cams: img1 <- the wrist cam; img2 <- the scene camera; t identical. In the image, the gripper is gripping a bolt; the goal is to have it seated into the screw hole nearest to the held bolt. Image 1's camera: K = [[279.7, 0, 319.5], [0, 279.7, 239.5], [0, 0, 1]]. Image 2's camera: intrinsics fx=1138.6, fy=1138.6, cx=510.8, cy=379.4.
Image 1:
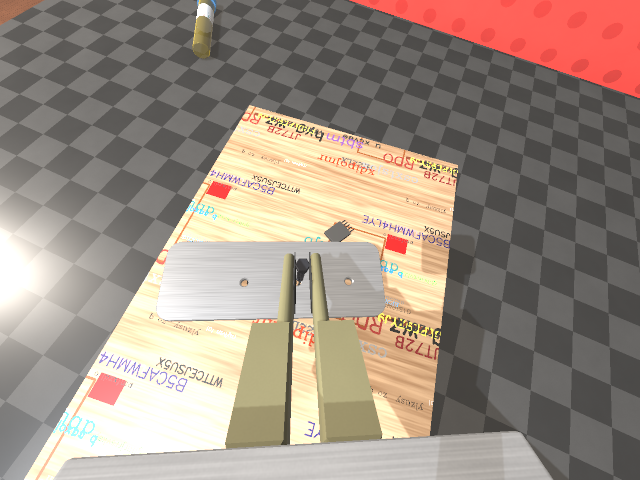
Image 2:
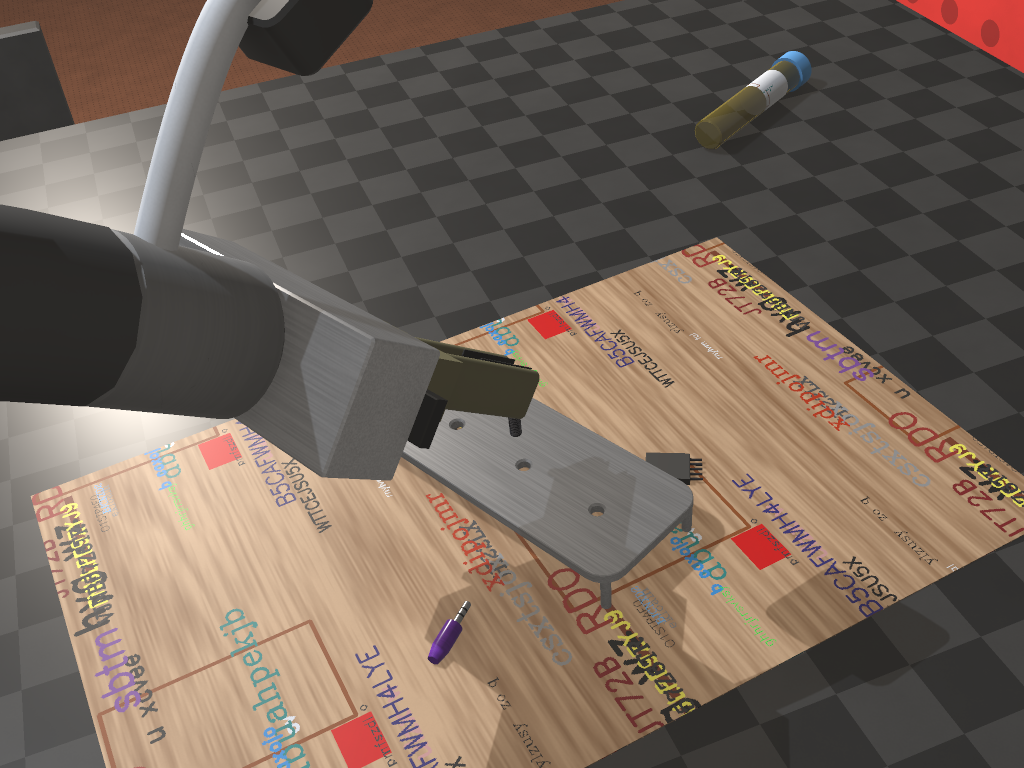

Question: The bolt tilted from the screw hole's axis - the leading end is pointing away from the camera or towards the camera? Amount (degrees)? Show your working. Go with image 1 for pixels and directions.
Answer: Leading end at (299, 278)
30 mm back along its center line: (302, 268)
If it were straight, that would be at (300, 266)
The difference has a component of 1.9 px towards the camera
At about 1.32 px/mm, that's 1.9 / 1.32 = 1.4 mm
Its rear end leans asin(1.4 / 30) = 3° that way, so its leading end points away from the camera
Answer: Away, 3°
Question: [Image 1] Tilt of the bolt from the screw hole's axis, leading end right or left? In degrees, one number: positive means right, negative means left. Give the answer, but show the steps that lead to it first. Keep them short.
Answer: Leading end at (299, 278)
30 mm back along its center line: (302, 268)
If it were straight, that would be at (300, 266)
The difference has a component of 1.6 px right
At about 1.39 px/mm, that's 1.6 / 1.39 = 1.2 mm
Its rear end leans asin(1.2 / 30) = 2° that way, so its leading end points left
Answer: -2
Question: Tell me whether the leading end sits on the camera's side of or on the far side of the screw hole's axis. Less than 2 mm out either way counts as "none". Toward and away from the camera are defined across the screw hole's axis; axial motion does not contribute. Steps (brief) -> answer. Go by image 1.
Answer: Image 1: leading end at (299, 278), screw hole at (297, 281)
Image 2: leading end at (515, 433), screw hole at (523, 464)
Let g be the gap along the axis, d the offset away from image 1's camera, and s the offset to the right in image 1
s ≈ 1.9 mm
In image 1 it looks 2.7 mm out along the axis: 0.28 g + 0.96 d - 0.01 s = 2.7
In image 2 it looks 15.4 mm out along the axis: 0.71 g + 0.46 d - 0.53 s = 15.4
Solving: g = 26.2 mm, d = -4.8 mm
Answer: Camera's side
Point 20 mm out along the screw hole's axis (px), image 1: (297, 275)
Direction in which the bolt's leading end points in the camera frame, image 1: [-0.12, 0.37, 0.92]
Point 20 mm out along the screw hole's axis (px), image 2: (521, 435)
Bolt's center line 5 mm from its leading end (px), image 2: (515, 425)
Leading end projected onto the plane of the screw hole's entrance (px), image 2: (519, 471)
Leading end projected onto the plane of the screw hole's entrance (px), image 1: (299, 287)
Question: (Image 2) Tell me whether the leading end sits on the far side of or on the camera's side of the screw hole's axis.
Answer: Camera's side
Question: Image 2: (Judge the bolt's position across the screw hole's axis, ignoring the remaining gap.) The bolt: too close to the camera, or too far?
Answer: Too close
